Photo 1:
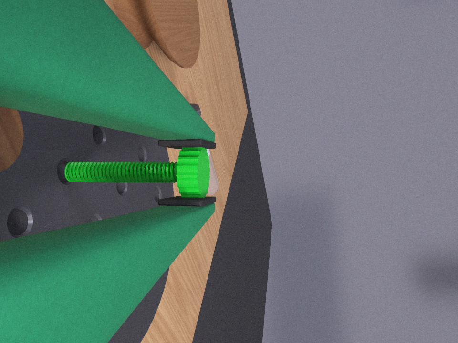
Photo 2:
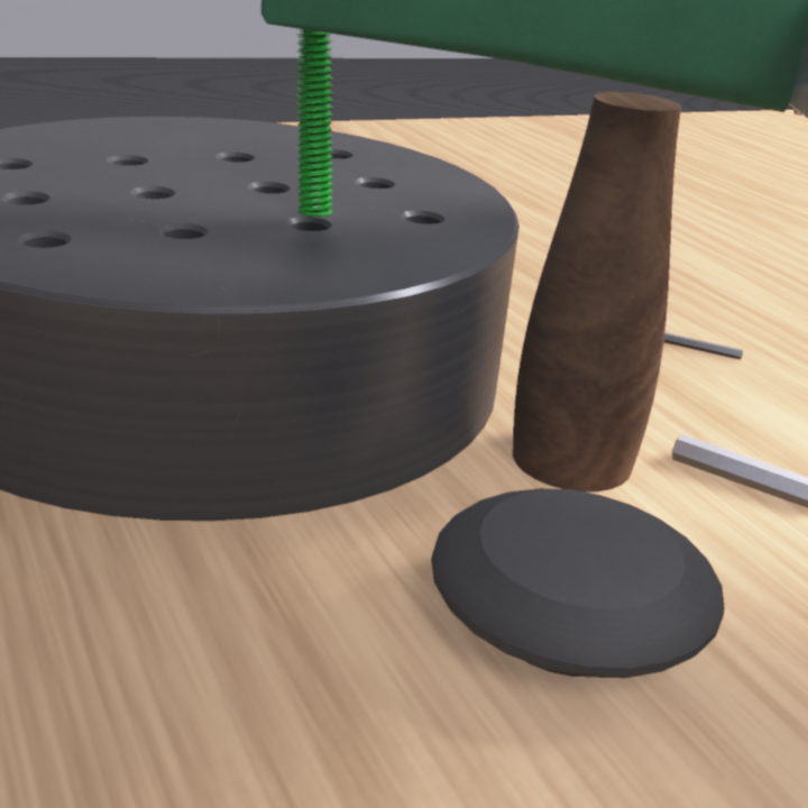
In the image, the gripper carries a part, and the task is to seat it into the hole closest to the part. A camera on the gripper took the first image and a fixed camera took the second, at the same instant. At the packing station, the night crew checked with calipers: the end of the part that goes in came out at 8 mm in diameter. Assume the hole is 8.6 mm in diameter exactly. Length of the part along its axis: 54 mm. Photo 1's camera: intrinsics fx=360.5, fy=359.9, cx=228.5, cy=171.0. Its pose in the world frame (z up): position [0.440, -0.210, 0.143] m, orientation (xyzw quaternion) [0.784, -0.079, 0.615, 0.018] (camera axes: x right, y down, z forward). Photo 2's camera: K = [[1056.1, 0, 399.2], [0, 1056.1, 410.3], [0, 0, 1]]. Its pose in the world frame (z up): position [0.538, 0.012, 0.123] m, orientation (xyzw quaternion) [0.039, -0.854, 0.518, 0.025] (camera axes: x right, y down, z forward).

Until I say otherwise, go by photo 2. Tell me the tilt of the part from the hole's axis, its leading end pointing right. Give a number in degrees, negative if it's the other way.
2.7
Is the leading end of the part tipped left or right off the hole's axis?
Right
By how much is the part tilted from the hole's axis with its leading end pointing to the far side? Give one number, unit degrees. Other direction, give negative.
-5.0
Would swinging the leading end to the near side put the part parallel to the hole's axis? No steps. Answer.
No
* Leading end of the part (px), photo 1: (70, 171)
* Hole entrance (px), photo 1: (66, 171)
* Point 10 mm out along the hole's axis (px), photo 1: (88, 169)
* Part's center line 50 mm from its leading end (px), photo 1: (194, 172)
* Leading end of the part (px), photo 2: (315, 213)
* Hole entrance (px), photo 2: (309, 223)
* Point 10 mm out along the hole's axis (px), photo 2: (310, 180)
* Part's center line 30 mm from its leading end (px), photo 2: (314, 75)
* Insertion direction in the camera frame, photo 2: [-0.08, 0.88, 0.46]
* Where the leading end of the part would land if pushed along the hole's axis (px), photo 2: (314, 224)
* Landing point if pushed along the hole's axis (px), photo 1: (64, 172)
